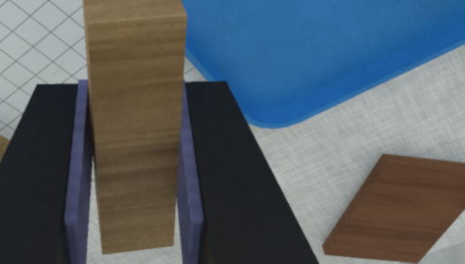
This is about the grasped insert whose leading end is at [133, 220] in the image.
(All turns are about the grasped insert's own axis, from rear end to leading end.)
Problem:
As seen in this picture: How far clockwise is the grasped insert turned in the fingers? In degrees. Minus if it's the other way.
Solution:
-7.3
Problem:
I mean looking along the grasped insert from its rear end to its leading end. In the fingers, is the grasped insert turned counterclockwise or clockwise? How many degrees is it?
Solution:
counterclockwise, 7.3°
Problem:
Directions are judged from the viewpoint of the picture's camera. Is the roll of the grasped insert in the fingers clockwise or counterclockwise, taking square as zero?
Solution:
counterclockwise
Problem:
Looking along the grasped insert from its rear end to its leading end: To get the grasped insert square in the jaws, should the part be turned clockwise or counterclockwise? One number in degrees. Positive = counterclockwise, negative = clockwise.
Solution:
-7.3
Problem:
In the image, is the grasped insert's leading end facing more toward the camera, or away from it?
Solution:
away
